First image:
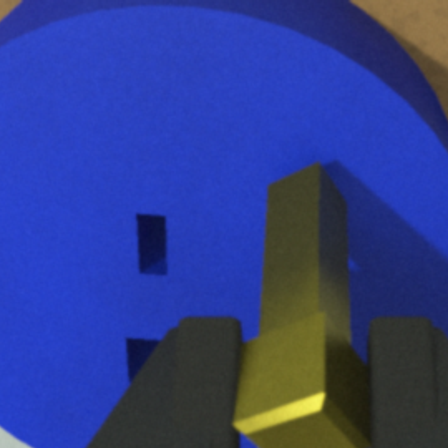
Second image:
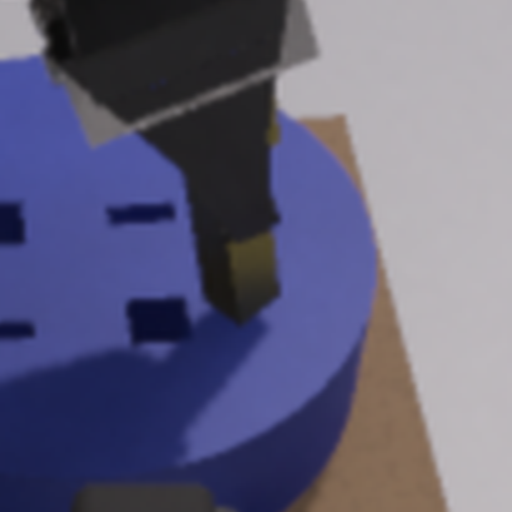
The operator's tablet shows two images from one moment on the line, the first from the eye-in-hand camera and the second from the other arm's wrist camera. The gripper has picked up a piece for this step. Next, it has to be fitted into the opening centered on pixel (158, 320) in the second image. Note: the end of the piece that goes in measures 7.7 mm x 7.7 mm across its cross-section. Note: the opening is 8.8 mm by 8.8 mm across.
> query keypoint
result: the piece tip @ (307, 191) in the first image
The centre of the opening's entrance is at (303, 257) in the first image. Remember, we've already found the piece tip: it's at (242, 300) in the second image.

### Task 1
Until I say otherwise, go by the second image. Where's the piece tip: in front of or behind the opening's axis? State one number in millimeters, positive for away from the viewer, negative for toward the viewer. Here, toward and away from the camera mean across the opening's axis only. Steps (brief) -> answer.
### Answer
The second image: tip at (242, 300), opening at (158, 320)
The first image: tip at (307, 191), opening at (303, 257)
Let g be the gap along the axis, d the offset away from the second image's camera, and s the offset to the right in the second image
s ≈ 11.3 mm
In the second image it looks 3.2 mm out along the axis: 0.7 g + 0.72 d - 0.02 s = 3.2
In the first image it looks 0.5 mm across the axis (right is positive): -0.96 d + 0.28 s = 0.5
Solving: g = 2.0 mm, d = 2.8 mm
=> 2.8
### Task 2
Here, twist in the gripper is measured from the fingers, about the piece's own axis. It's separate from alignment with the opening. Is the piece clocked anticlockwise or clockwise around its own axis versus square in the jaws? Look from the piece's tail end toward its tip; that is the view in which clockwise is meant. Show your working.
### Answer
Across its tip, its midline runs from (224, 314) to (260, 287)
Square in the fingers, that would run from (218, 307) to (266, 294)
So it's rolled about 30° anticlockwise
=> Anticlockwise
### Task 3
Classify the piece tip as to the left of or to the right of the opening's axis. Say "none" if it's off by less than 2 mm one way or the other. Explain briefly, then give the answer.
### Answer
Tip at (242, 300), opening at (158, 320)
Gap along the axis ≈ 2.2 mm
Pushed straight in, it lands at (241, 311)
Its miss has a component of 81.3 px to the right
Scale that way ≈ 7.16 px/mm
Offset = 81.3 / 7.16 = 11.4 mm
=> Right
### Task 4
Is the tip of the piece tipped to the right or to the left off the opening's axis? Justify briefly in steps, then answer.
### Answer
Tip at (242, 300)
10 mm back along its center line: (235, 250)
If it were straight, that would be at (248, 248)
The difference has a component of 12.7 px to the left
At about 7.45 px/mm, that's 12.7 / 7.45 = 1.7 mm
Its tail end leans asin(1.7 / 10) = 10° that way, so its tip points to the right
=> Right
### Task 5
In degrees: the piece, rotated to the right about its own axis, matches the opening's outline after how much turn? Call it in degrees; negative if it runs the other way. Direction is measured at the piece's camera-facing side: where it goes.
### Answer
-35
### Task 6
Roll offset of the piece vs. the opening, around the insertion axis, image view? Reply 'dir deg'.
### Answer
ccw 35
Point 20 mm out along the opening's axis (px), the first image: (303, 344)
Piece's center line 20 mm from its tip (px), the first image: (305, 300)
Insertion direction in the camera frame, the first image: [0.00, -0.68, 0.74]
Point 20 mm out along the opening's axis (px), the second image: (165, 213)
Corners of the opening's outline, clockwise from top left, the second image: (124, 299), (185, 295), (193, 340), (130, 345)
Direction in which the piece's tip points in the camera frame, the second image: [0.20, 0.53, 0.82]
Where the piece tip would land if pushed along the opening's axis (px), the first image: (307, 183)
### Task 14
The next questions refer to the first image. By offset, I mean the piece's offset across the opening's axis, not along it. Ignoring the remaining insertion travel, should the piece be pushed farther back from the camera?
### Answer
Yes.
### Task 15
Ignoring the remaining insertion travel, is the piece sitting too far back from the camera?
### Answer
No.
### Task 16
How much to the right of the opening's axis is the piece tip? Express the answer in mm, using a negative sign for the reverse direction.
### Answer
0.6
